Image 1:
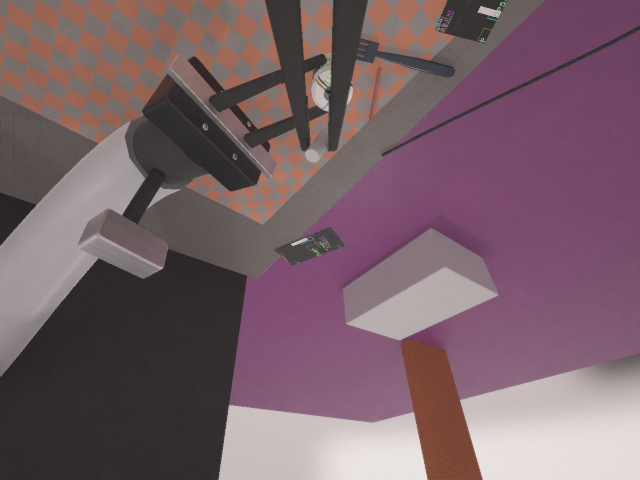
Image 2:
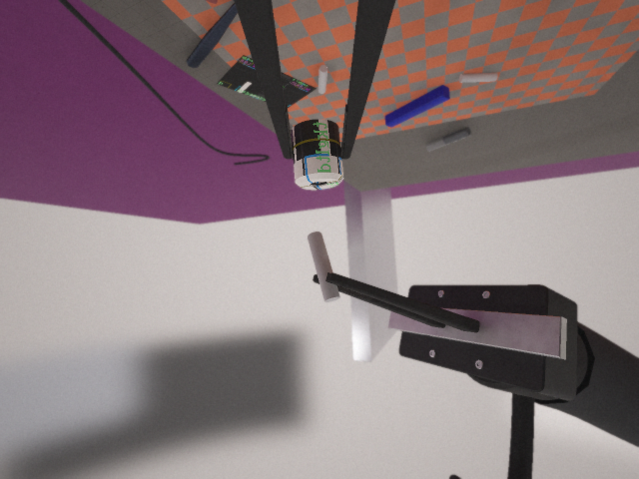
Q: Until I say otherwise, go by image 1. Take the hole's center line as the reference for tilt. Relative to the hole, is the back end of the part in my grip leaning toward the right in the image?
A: No
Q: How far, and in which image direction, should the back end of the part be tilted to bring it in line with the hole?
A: 19.8° to the right
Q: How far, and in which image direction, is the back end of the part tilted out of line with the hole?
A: 19.8° to the left
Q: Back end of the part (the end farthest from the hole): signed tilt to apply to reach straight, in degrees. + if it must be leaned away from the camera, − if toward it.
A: 1.8°
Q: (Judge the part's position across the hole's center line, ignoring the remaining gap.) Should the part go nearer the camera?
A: Yes
